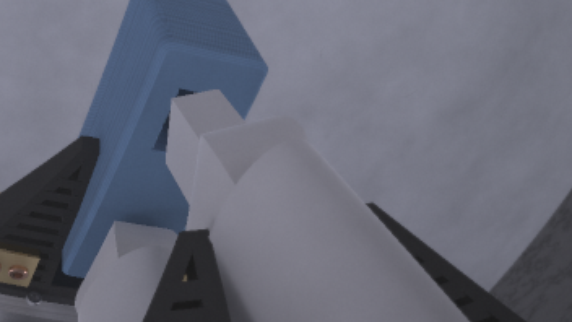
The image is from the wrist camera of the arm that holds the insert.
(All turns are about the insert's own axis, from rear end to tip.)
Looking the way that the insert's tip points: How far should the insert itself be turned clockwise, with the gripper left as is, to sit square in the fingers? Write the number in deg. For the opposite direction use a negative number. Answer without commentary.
-0.3

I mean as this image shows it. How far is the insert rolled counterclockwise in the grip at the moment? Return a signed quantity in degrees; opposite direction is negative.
-0.3
